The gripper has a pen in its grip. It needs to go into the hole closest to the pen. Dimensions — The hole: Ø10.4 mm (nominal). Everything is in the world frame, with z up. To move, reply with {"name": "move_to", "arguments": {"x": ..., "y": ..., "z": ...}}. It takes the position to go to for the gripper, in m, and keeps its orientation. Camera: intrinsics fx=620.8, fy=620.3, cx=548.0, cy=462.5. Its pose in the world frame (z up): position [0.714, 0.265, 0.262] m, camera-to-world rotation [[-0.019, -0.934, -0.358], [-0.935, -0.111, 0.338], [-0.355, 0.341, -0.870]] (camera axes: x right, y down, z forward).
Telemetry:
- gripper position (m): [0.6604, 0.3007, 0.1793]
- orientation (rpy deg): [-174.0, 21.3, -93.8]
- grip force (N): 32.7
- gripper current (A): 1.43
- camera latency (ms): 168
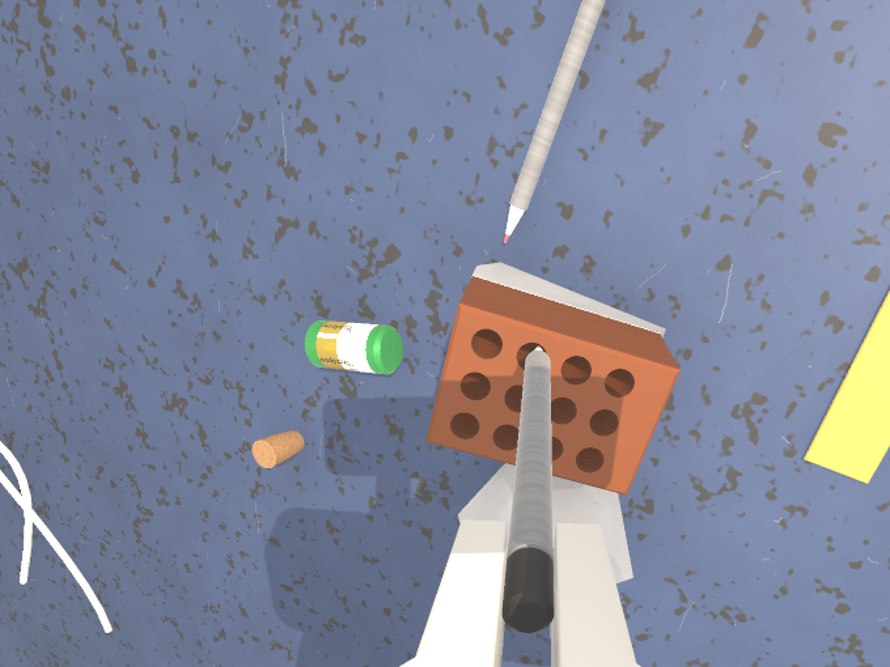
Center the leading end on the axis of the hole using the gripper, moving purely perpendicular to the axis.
{"name": "move_to", "arguments": {"x": 0.6567, "y": 0.3030, "z": 0.1797}}
